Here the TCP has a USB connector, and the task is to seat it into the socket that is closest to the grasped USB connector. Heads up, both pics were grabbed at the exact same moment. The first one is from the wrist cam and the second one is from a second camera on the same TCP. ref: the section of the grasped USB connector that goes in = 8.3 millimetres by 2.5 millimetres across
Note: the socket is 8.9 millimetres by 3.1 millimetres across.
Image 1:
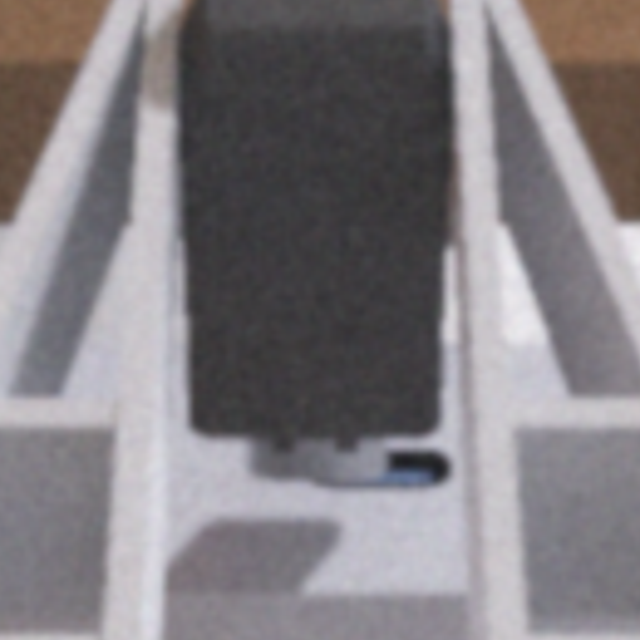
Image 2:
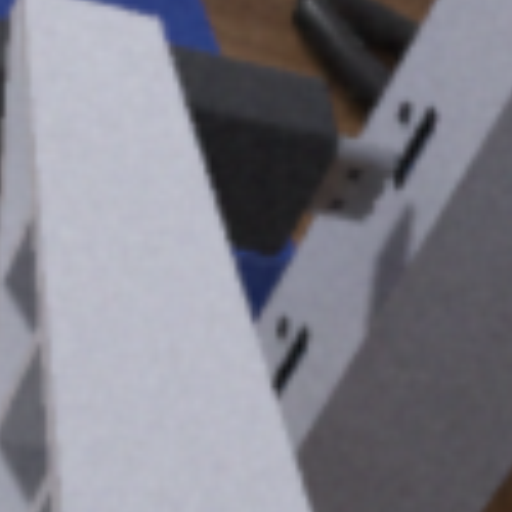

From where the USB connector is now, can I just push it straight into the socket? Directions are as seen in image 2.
No. Move the USB connector 4 mm toward the top of the picture and 1 mm to the near side. Then push it straight in.
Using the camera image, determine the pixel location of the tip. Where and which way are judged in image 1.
[314, 466]
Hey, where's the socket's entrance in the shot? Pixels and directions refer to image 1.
[377, 467]
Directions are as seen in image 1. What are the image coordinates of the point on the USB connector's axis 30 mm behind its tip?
[315, 91]
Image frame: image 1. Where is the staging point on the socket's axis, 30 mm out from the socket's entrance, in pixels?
[383, 82]
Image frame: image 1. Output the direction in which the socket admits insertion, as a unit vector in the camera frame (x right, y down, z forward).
[0.00, 0.84, 0.54]
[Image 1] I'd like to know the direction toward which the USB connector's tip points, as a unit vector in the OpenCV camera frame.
[0.00, 0.82, 0.57]
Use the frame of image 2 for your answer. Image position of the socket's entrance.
[414, 148]
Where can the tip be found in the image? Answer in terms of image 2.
[379, 186]
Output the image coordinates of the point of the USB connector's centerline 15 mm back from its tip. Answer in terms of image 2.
[214, 149]
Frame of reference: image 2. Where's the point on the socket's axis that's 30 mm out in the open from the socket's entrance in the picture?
[78, 63]
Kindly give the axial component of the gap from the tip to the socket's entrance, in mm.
2 mm
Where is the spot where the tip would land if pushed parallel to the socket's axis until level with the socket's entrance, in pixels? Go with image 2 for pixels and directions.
[399, 191]
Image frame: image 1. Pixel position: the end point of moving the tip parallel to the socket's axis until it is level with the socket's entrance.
[314, 488]
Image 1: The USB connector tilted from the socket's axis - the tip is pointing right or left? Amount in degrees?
0 degrees
